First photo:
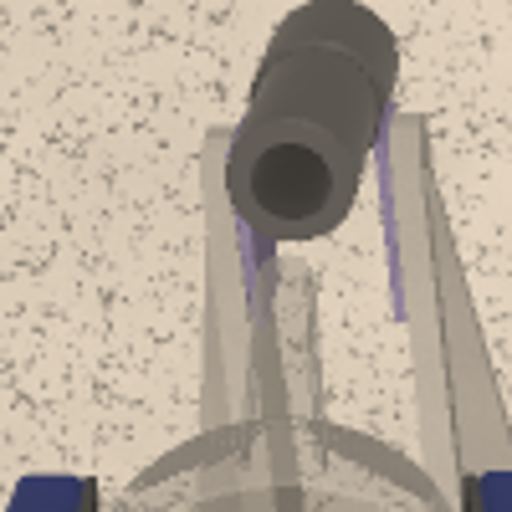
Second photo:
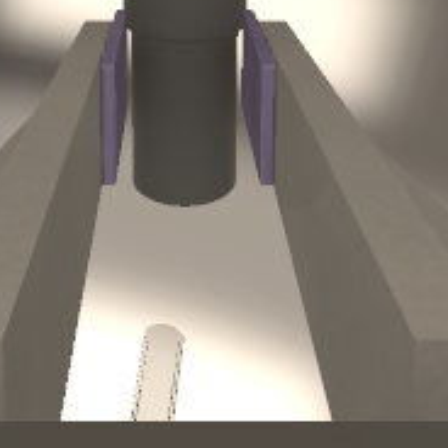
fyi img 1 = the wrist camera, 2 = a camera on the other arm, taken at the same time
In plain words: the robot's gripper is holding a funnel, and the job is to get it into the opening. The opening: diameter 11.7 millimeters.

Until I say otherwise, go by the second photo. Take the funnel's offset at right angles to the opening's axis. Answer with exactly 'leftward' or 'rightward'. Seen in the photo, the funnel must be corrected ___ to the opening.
rightward
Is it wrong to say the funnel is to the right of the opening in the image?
Yes
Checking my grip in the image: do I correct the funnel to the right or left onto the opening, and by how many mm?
Right, 3.7 mm
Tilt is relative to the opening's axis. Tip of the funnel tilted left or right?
Right
